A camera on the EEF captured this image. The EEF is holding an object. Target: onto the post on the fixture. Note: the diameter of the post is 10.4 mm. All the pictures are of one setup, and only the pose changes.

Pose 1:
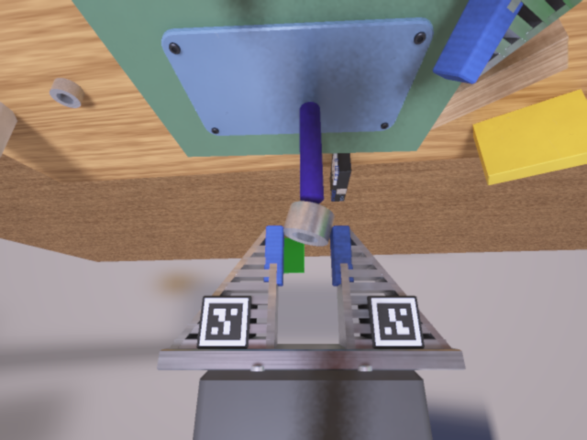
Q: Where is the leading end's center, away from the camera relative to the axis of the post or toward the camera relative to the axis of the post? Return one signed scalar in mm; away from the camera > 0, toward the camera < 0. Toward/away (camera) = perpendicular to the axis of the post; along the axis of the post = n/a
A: 0.0
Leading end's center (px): [312, 211]
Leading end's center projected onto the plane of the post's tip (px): [312, 203]
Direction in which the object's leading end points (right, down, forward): [0.27, -0.91, 0.32]

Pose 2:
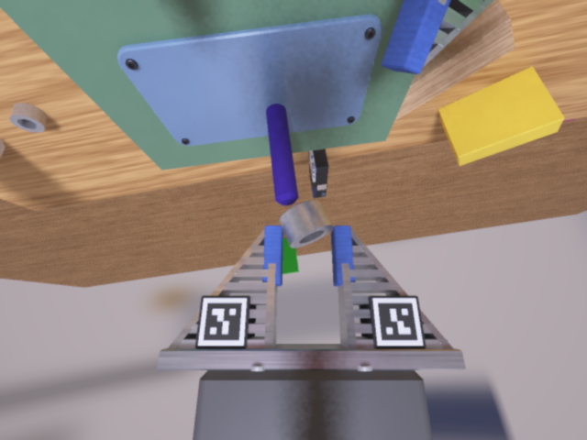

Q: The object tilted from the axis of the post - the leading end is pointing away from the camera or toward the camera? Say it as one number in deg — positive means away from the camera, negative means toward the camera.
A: -1

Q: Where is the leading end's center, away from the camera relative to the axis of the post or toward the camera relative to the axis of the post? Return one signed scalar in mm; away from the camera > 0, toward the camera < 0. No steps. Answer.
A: -2.0
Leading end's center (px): [299, 212]
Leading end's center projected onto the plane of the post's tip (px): [298, 199]
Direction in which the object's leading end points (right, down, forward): [-0.40, -0.86, 0.32]

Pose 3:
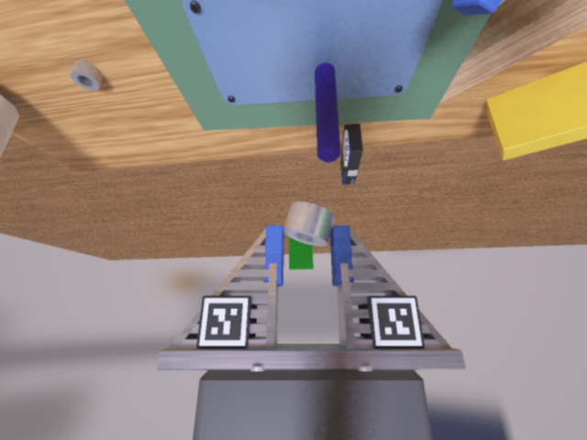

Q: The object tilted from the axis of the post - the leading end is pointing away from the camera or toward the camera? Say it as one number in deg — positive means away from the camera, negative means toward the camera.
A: 0

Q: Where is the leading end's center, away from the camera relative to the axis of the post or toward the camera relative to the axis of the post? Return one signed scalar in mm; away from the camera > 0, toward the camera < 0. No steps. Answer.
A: 3.4
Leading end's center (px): [312, 211]
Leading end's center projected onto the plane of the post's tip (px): [311, 163]
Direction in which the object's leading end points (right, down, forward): [0.31, -0.91, 0.29]
